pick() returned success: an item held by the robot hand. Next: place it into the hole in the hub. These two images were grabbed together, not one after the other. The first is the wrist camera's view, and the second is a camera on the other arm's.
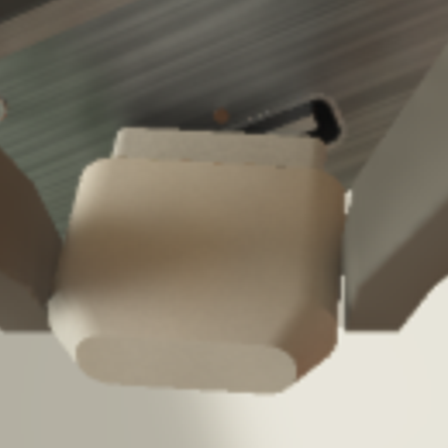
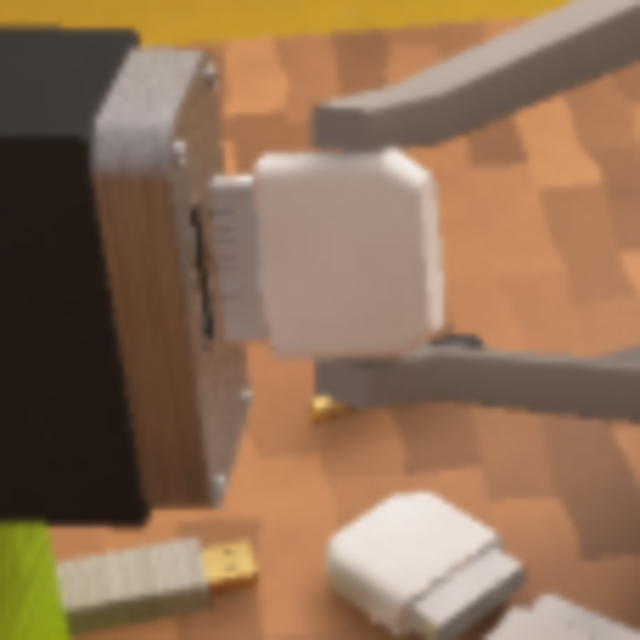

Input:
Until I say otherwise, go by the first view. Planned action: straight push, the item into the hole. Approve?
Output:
Not yet. Swing the item's rear end 4.8° right and 10.3° closer to the camera, pivoting on its leading end. Turn it 23.3° counterclockwise, as seen from its rear end. Move the item 0.003 m right and 0.002 m farther from the camera. Then slide it straight in.
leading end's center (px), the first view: (221,151)
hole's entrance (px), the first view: (240,153)
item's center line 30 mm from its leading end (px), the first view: (194,312)
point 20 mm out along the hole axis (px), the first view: (238,233)
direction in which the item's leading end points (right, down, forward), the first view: [0.08, -0.80, 0.60]
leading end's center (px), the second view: (223,260)
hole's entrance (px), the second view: (201,276)
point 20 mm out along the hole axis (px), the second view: (314,280)
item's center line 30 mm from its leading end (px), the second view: (385,255)
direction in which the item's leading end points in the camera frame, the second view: [-0.96, 0.01, 0.27]
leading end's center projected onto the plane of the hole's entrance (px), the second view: (204,260)
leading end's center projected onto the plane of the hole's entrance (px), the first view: (222,138)
